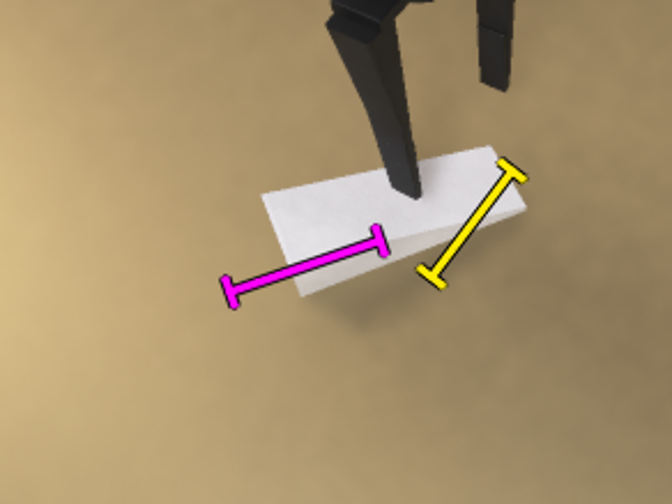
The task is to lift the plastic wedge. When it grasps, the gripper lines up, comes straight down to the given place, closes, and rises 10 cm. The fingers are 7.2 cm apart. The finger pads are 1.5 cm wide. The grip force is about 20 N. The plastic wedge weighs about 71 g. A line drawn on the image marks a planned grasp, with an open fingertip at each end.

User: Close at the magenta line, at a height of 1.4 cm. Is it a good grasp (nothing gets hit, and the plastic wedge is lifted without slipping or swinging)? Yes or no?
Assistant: No
